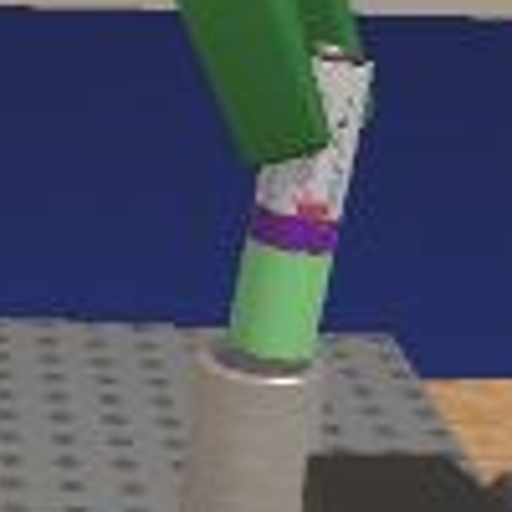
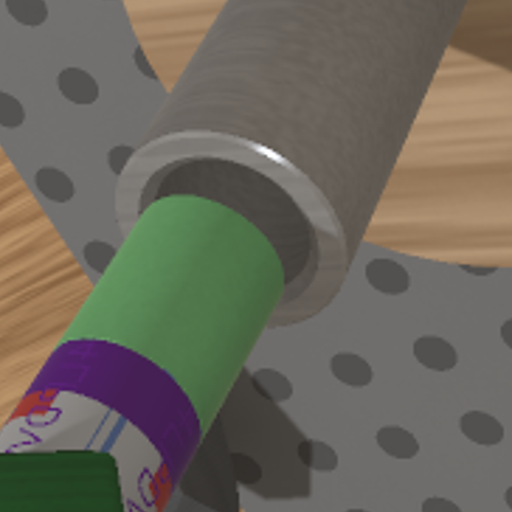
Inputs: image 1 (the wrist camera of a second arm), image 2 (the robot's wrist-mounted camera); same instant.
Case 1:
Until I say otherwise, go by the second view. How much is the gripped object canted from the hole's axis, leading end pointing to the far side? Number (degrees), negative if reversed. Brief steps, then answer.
If it were straight, the gripped object would be seen about 45° from end-on
It's seen about 50° from end-on
Its tail end leans 50 - 45 = 5° to the far side, so its leading end points to the near side
Answer: -5
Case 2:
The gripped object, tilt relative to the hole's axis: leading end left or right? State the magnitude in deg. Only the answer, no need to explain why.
2 degrees right
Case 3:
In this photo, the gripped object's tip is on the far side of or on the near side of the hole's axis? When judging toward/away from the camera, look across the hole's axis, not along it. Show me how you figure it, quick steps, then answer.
The second view: leading end at (211, 254), hole at (227, 234)
The first view: leading end at (269, 346), hole at (260, 357)
Let g be the gap along the axis, d the offset away from the second view's camera, and s the offset to the right in the second view
s ≈ -0.4 mm
In the second view it looks 2.3 mm out along the axis: 0.7 g + 0.71 d = 2.3
In the first view it looks 1.9 mm out along the axis: 0.94 g + 0.25 d + 0.22 s = 1.9
Solving: g = 1.7 mm, d = 1.6 mm
Answer: far side
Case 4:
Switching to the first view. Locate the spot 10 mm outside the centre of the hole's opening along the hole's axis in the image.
(266, 300)
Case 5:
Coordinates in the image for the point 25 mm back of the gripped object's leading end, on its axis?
(298, 203)
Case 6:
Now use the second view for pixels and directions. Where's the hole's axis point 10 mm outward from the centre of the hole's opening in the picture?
(188, 307)
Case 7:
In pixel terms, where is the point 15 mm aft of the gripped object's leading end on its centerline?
(140, 373)
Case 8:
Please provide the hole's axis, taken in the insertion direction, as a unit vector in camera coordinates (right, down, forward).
[0.40, -0.48, 0.78]
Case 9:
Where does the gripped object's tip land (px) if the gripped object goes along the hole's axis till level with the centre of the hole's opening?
(218, 242)
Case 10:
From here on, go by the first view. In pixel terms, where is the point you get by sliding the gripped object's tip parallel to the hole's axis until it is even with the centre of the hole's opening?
(268, 356)
